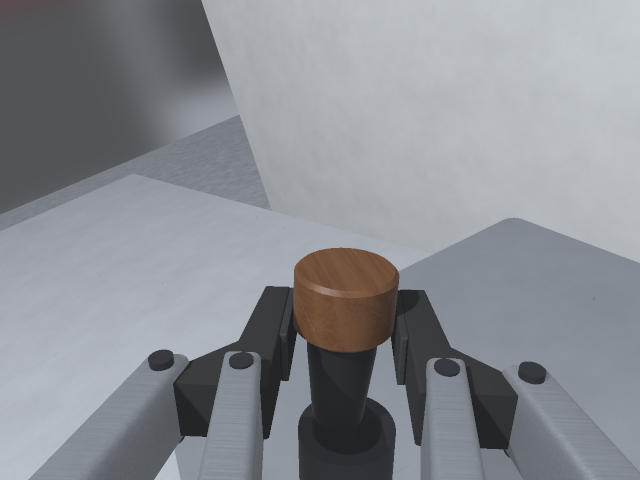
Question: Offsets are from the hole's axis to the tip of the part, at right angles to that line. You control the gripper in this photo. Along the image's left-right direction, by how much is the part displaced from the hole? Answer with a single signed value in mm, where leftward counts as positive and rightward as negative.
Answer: +2.5 mm
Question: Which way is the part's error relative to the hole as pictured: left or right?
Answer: Left
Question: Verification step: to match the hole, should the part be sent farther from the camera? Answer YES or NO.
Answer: NO
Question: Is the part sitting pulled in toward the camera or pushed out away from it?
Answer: Pushed out away from the camera, 3.8 mm.
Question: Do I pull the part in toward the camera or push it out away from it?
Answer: Pull it in toward the camera, 3.8 mm.
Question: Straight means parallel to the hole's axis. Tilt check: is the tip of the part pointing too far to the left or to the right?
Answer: left
